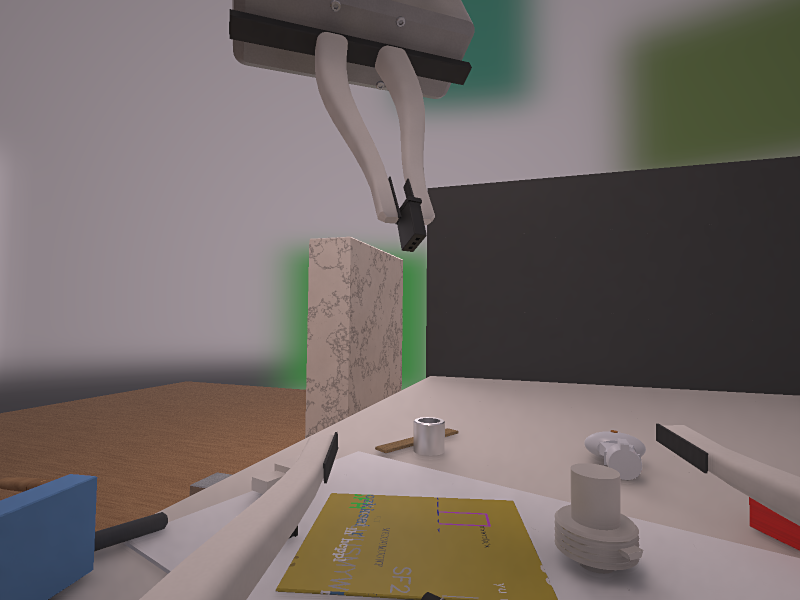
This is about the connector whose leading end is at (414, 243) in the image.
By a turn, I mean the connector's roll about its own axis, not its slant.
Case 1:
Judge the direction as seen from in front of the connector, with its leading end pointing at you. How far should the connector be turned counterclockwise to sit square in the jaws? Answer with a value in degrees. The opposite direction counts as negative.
5
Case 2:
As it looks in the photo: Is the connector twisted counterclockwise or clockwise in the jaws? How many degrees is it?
clockwise, 5°
